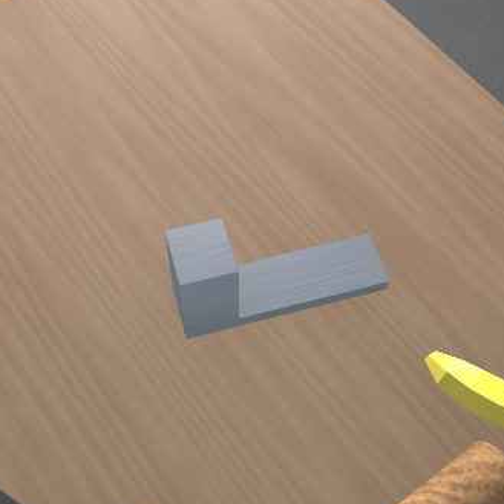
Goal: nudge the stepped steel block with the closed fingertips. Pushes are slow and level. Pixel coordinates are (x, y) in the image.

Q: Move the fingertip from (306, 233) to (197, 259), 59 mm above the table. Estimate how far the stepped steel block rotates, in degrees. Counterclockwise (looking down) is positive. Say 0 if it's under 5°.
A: 0
